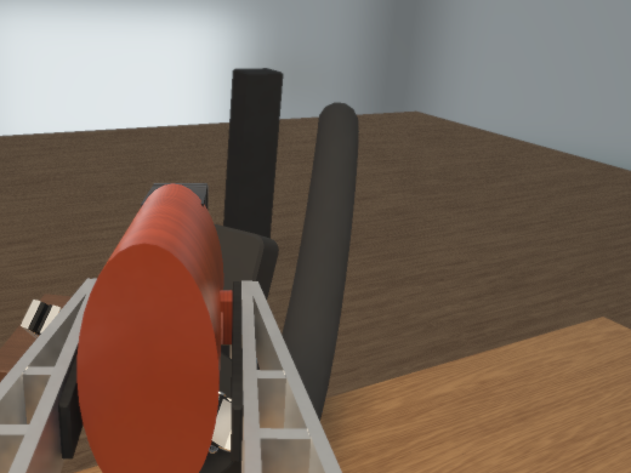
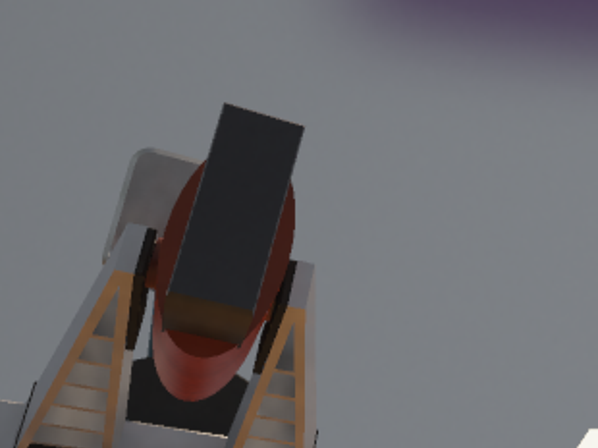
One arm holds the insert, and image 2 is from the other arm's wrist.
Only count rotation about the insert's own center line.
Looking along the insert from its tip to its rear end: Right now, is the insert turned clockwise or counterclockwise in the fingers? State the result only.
Clockwise
